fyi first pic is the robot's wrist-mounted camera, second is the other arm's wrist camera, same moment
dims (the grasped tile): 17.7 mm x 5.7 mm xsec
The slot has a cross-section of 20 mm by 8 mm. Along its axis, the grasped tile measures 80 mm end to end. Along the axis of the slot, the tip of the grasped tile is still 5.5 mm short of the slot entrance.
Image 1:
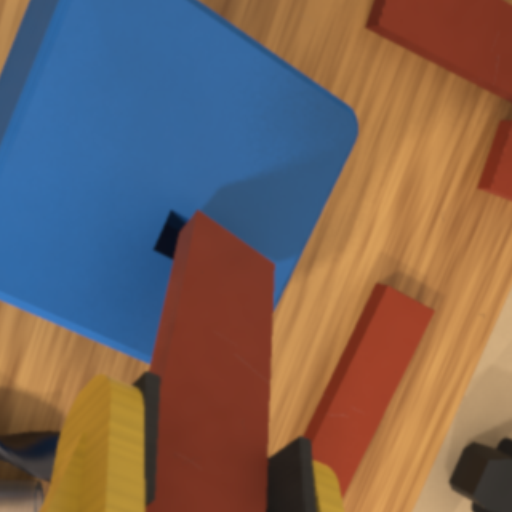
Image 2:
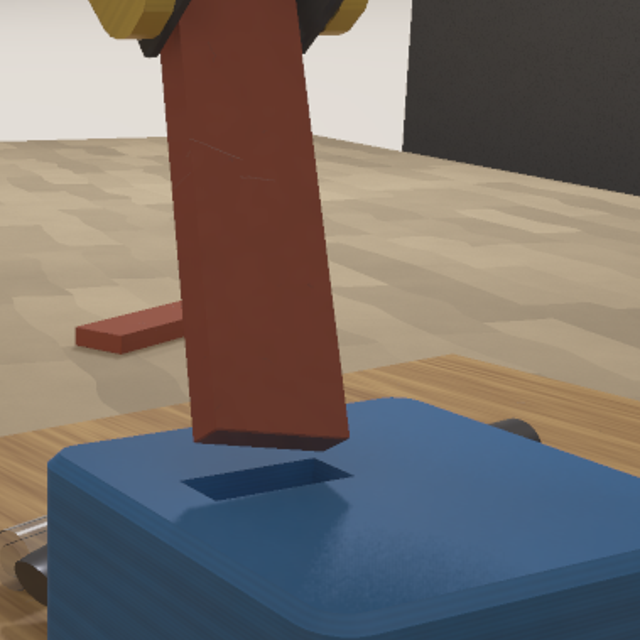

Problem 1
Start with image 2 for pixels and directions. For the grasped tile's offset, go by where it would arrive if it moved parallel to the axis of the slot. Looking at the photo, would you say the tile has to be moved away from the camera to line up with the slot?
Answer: Yes

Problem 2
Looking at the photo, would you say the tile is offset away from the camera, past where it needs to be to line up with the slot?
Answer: No

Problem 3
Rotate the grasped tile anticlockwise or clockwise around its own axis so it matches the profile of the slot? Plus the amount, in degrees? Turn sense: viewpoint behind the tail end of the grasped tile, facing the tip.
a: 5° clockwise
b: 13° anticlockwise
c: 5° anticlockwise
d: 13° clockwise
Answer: c

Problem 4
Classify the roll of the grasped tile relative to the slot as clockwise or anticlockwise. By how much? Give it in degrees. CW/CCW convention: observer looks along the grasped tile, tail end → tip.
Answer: Clockwise, 5°

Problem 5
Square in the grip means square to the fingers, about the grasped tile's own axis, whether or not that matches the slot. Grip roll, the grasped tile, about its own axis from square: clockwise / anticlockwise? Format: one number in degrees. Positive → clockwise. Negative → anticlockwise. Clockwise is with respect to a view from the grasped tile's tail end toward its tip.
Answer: +1

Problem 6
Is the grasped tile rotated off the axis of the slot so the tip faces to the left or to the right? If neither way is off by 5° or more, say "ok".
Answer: Right

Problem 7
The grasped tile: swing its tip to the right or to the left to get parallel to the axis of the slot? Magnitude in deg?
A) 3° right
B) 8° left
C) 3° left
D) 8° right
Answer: B

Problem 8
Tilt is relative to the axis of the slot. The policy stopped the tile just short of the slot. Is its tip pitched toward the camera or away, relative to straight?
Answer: Its tip is pitched toward the camera.

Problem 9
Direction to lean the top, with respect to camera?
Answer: Toward the camera.
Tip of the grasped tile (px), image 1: (227, 247)
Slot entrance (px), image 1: (206, 252)
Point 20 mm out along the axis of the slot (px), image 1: (250, 265)
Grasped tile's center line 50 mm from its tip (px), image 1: (206, 419)
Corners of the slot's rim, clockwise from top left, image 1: (170, 209), (257, 255), (239, 293), (152, 249)
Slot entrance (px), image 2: (267, 478)
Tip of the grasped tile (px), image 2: (272, 441)
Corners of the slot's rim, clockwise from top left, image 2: (178, 480), (314, 457), (355, 476), (215, 501)
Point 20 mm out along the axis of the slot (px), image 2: (274, 316)
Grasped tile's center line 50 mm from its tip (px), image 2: (233, 72)
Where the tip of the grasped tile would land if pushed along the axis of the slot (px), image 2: (270, 485)
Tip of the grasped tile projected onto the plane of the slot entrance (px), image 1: (216, 244)
